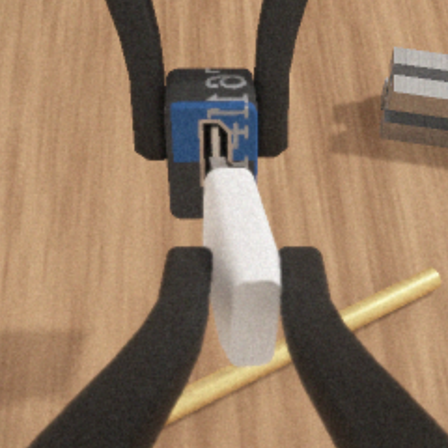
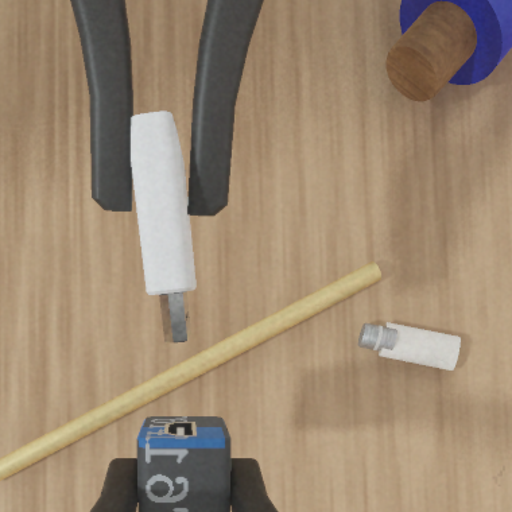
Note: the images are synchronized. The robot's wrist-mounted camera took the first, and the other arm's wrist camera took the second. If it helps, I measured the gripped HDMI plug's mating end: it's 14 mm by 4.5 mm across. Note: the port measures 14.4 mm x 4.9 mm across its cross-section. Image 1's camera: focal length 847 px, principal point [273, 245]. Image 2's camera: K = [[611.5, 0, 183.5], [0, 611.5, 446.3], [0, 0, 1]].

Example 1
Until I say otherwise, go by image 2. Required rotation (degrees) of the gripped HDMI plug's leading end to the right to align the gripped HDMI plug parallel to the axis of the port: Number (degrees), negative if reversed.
-6.1
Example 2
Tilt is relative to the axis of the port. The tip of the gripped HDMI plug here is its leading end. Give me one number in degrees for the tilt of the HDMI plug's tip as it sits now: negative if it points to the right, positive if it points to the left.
-6.1°
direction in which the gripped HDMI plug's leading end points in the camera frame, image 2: [0.11, 0.96, 0.26]
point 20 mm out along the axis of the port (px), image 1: [218, 212]
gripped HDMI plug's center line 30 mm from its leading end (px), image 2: [160, 174]
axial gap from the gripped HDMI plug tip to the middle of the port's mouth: 1.8 cm
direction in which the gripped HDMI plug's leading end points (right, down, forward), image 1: [-0.18, -0.58, 0.80]
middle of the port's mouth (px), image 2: [180, 428]
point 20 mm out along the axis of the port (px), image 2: [180, 331]
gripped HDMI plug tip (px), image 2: [178, 339]
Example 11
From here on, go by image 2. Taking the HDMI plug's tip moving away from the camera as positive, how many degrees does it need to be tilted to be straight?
-3.1°
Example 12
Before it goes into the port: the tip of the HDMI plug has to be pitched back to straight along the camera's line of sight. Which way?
Toward the lens
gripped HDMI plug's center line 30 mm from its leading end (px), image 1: [245, 290]
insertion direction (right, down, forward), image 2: [0.00, 0.98, 0.21]
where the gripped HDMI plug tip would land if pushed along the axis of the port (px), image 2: [178, 432]
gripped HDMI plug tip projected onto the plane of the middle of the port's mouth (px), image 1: [217, 136]
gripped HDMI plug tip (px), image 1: [219, 189]
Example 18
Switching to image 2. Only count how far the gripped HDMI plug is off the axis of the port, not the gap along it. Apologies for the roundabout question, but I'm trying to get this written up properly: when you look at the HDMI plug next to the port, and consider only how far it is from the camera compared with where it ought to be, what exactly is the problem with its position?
It's too close to the camera
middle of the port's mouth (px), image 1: [215, 153]
